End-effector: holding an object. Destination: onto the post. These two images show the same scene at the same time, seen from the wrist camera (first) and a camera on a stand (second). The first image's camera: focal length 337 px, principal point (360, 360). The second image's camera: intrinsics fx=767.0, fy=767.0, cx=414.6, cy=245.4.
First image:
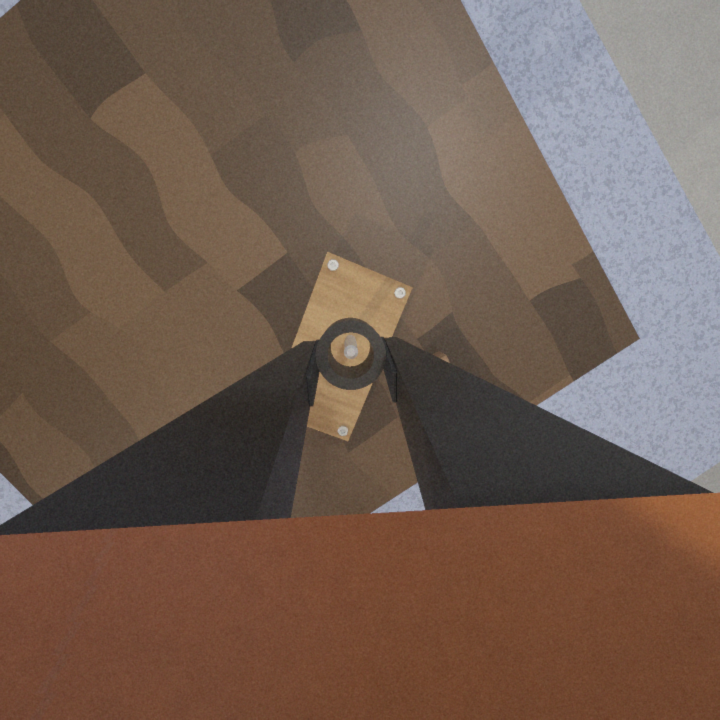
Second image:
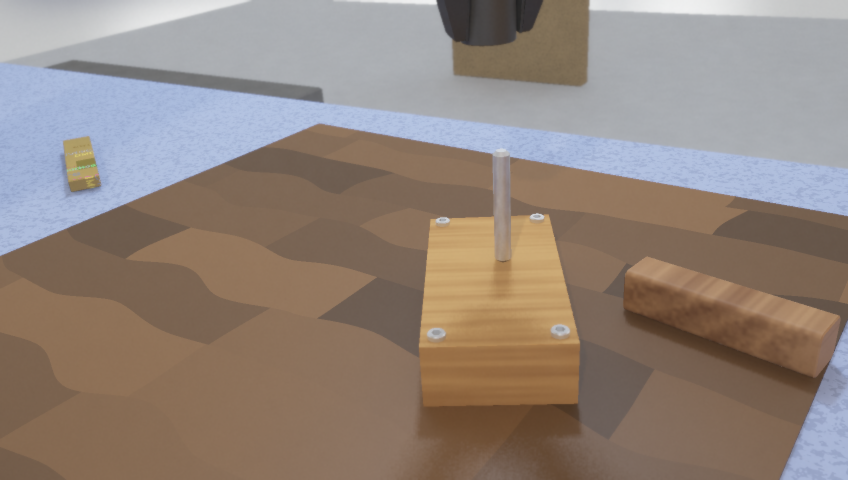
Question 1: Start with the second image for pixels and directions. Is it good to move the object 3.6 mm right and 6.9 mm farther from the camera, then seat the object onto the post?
No. That move goes the wrong way. Shift the object 3.6 mm right and 6.9 mm closer to the camera. Then slide it straight on.
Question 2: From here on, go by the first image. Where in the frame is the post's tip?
(351, 352)
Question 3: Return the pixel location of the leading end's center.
(350, 347)
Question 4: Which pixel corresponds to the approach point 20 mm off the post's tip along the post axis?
(351, 360)
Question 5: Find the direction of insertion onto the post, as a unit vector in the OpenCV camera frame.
[-0.03, -0.18, 0.98]
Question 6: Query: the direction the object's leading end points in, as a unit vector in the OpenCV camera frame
[-0.04, -0.17, 0.99]
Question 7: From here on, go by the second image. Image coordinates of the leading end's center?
(488, 40)
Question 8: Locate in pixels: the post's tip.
(501, 150)
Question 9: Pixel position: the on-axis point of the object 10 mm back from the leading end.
(487, 10)
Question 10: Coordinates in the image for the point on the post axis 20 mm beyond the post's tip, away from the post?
(500, 95)
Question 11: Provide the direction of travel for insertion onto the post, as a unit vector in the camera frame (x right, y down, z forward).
[0.07, 0.89, 0.45]
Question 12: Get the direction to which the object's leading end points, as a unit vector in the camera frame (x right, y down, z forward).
[0.07, 0.90, 0.43]
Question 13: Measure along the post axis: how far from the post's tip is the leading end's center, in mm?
37.3 mm
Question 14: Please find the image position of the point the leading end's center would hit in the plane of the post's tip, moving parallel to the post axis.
(490, 144)
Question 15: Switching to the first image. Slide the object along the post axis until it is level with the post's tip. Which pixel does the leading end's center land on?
(349, 334)
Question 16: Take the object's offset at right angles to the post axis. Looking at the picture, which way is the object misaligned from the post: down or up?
Up
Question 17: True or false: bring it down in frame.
True
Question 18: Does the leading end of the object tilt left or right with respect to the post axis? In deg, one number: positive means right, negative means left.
0
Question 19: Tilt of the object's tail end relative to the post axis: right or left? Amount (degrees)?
0°
